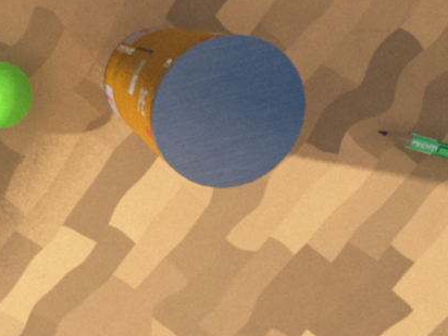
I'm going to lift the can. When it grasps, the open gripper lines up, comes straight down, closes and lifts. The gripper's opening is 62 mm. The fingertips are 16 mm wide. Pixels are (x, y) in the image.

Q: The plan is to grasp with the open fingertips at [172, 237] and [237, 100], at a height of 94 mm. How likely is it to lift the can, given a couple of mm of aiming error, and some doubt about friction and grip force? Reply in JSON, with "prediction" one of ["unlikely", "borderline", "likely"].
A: {"prediction": "unlikely"}
